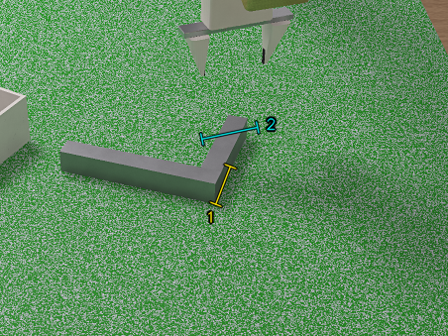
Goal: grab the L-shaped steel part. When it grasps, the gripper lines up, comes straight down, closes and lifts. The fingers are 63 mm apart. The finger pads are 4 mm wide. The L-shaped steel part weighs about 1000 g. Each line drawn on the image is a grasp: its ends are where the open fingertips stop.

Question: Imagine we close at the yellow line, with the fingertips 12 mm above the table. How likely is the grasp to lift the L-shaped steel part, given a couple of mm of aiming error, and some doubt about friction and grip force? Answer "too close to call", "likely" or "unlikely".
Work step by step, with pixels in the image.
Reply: Open fingertips: [215, 204] and [230, 166]
Way in: a finger hits the L-shaped steel part at [229, 155].
Answer: unlikely
